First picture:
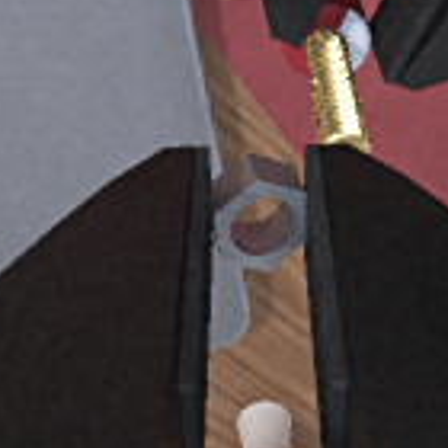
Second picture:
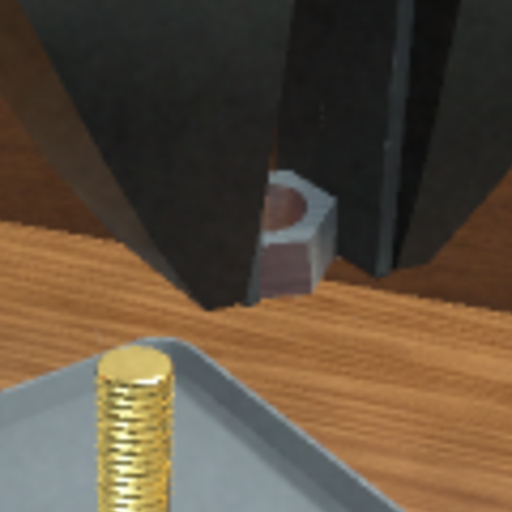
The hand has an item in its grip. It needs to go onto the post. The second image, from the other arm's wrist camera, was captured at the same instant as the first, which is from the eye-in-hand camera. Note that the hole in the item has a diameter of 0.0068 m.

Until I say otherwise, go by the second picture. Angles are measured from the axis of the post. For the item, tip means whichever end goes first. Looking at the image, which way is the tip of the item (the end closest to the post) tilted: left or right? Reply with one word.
right
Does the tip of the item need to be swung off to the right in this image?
No.
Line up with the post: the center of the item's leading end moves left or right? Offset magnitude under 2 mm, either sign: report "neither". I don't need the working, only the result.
Left
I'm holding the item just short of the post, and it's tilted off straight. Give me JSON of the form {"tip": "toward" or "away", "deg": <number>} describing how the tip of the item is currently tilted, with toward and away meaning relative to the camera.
{"tip": "away", "deg": 13}
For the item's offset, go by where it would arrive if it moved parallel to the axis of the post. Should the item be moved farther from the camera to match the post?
No
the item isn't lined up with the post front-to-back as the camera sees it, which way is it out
back, away from the camera
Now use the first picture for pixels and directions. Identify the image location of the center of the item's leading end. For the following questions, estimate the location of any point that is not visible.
(252,195)
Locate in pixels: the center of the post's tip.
(345,154)
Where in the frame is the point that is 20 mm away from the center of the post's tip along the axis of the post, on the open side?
(372,310)
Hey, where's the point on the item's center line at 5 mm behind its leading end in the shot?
(263,226)
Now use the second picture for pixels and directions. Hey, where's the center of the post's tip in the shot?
(134,363)
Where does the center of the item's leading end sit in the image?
(265,262)
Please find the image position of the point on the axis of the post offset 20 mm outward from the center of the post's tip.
(135,107)
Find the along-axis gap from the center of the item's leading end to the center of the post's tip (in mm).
6.6
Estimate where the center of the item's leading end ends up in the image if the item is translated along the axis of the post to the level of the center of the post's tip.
(261,338)
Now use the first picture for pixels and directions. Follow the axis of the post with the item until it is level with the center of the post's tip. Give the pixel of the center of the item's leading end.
(252,151)
